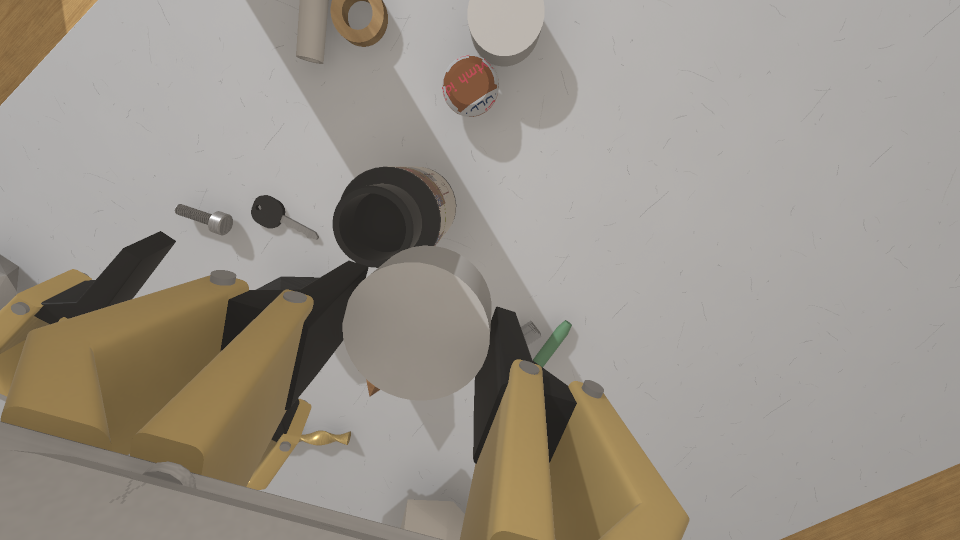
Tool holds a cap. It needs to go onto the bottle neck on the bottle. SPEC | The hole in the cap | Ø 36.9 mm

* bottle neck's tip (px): [372, 227]
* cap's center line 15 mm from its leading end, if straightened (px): [421, 323]
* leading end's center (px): [429, 306]
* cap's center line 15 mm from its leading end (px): [421, 323]
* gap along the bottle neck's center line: 41 mm
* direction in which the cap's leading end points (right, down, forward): [0.06, -0.25, 0.97]
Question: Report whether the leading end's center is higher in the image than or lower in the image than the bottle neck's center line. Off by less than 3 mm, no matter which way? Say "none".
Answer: lower
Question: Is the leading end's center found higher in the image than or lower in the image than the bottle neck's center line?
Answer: lower
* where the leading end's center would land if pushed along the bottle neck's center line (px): [446, 273]
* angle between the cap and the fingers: 3°
